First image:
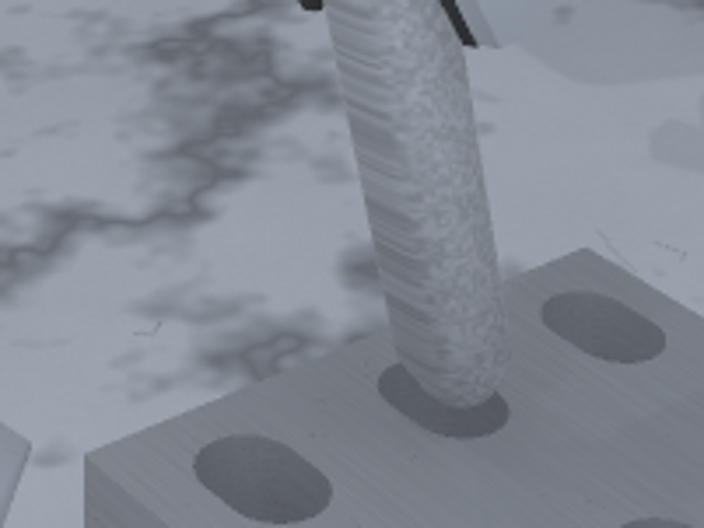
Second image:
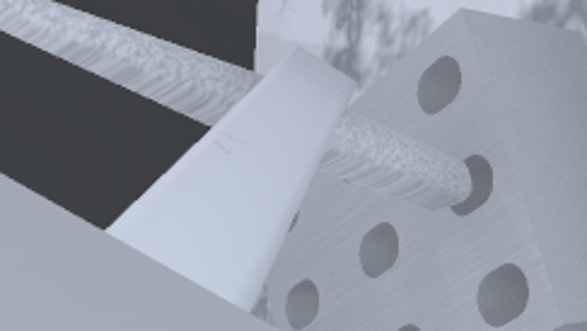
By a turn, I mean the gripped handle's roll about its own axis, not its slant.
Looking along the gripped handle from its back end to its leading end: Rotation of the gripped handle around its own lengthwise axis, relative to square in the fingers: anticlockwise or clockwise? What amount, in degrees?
25° clockwise
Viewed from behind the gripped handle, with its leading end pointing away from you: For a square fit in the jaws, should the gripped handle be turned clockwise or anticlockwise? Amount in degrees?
25° anticlockwise
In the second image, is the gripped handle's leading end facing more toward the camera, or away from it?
Away
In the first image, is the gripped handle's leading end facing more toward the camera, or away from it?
Away
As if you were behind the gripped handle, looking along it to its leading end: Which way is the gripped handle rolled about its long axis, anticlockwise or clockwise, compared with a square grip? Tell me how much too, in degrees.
25° clockwise
